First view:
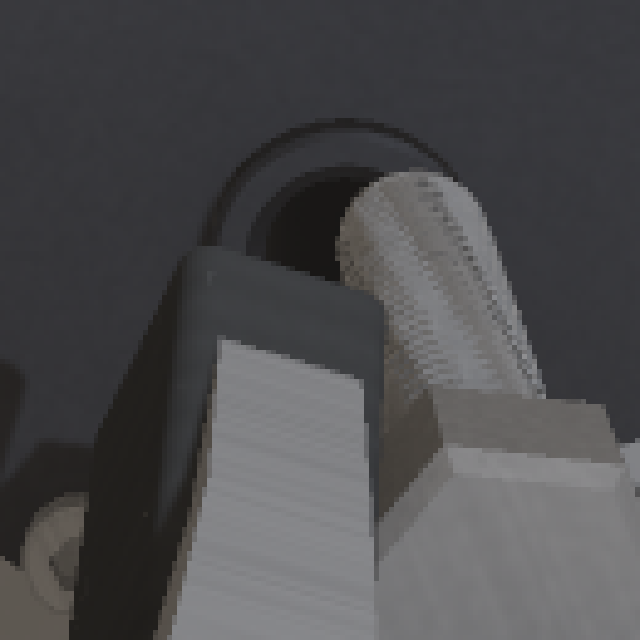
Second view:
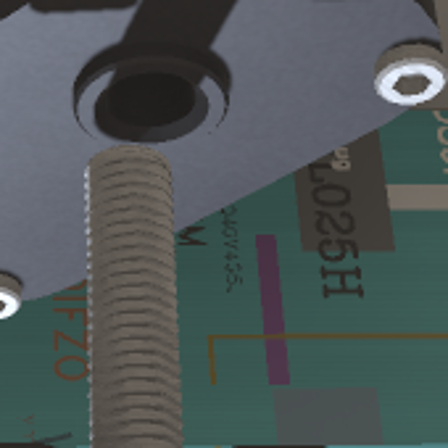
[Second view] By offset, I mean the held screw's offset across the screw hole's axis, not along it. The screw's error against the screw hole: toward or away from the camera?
Away
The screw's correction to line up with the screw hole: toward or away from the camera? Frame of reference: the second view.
Toward
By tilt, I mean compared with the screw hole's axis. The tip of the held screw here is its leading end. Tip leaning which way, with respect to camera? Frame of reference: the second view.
Toward the camera.
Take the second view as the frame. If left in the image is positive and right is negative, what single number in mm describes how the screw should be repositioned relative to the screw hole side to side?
-2.3 mm
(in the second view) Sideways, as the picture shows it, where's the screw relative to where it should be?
Too far left
